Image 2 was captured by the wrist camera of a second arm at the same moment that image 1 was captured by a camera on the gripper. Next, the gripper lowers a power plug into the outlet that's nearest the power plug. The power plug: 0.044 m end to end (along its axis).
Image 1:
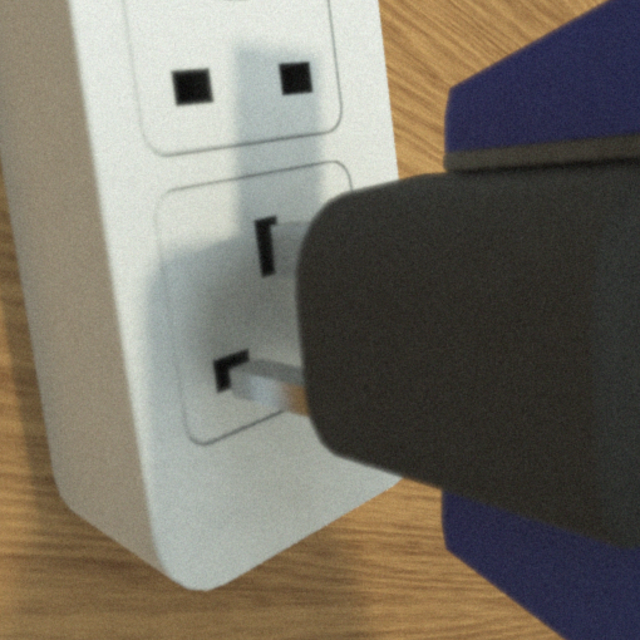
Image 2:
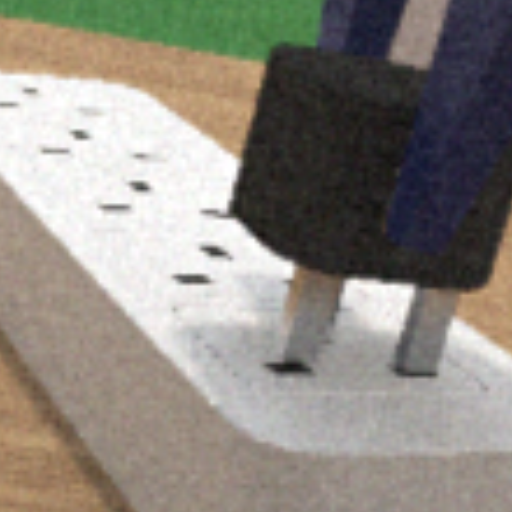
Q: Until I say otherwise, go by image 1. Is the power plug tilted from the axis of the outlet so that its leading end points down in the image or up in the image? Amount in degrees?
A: up, 1 deg
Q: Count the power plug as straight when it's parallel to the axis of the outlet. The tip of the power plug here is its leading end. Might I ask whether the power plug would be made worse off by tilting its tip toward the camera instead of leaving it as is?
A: Yes
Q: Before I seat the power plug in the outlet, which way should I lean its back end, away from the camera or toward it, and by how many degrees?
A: Toward the camera, by 5 degrees.
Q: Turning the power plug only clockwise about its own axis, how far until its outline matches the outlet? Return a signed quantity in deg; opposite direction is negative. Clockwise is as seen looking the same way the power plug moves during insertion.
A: 0
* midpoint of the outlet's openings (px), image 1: [275, 293]
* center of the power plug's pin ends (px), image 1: [283, 297]
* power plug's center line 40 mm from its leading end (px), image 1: [623, 332]
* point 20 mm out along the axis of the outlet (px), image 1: [399, 302]
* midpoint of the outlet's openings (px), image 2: [327, 348]
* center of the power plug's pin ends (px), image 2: [329, 340]
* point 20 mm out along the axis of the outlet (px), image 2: [349, 232]
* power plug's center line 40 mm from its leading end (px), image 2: [397, 108]
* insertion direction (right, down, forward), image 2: [-0.19, 0.95, 0.25]
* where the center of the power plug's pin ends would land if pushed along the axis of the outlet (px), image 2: [328, 349]
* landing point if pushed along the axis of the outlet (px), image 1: [275, 296]
